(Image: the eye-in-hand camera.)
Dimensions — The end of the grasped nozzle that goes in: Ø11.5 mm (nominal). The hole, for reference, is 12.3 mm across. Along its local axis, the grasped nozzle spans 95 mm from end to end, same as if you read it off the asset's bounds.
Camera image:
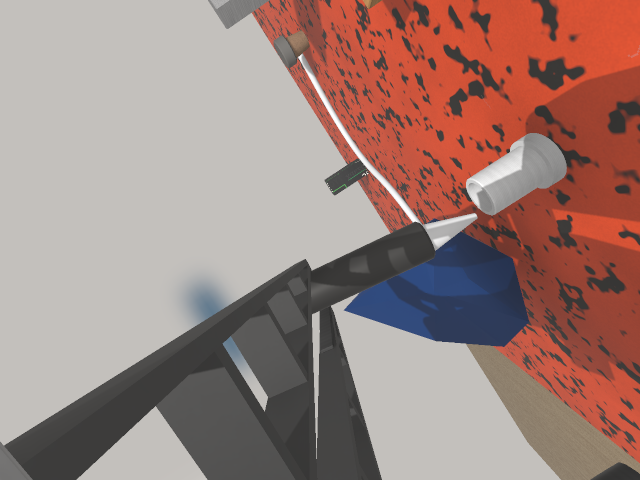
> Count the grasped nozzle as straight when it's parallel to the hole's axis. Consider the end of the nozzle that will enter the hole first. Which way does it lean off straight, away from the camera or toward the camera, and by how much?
Toward the camera, 2°

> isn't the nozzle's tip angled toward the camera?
yes

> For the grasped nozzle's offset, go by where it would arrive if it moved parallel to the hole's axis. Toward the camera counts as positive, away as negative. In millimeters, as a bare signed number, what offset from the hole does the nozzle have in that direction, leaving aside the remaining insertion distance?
-7.1

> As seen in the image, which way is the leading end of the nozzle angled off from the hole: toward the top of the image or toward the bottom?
bottom

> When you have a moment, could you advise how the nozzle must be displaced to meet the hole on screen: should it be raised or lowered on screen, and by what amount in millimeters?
Raised, 4.8 mm
